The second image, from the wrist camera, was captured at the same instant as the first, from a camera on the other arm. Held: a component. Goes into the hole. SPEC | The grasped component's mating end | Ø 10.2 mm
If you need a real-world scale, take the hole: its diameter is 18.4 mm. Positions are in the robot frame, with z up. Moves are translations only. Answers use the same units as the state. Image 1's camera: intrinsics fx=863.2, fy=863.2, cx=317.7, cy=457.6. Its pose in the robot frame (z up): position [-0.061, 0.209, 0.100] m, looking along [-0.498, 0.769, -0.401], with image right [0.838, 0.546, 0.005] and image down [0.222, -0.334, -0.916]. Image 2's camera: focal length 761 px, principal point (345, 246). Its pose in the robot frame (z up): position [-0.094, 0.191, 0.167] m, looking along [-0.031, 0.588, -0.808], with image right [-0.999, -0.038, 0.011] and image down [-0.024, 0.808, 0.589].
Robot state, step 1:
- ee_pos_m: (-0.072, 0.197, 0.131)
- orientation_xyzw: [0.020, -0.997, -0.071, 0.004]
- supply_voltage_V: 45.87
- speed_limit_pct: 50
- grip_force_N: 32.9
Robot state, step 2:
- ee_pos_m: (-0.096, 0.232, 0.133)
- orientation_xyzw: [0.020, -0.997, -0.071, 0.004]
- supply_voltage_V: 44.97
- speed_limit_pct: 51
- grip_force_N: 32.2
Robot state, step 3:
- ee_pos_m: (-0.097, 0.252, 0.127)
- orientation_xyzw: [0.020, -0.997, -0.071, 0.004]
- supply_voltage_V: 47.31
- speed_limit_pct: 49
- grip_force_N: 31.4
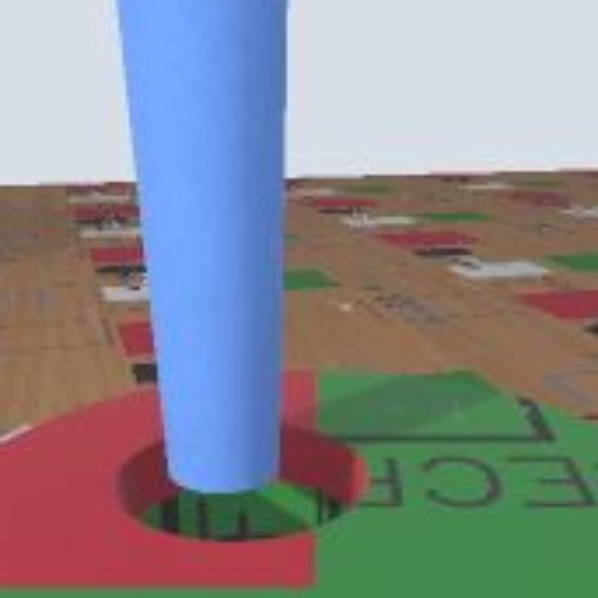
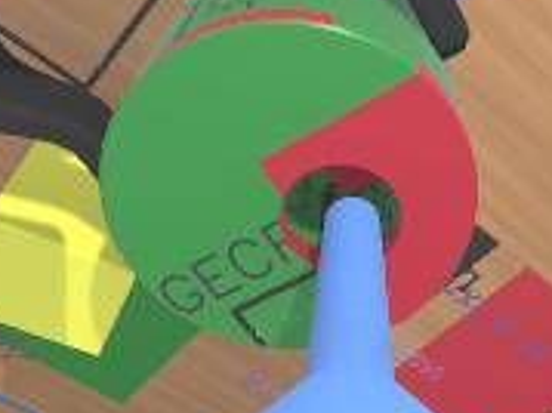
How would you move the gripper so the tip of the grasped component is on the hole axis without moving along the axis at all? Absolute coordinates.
(-0.095, 0.252, 0.127)
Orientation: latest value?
[0.020, -0.997, -0.071, 0.004]
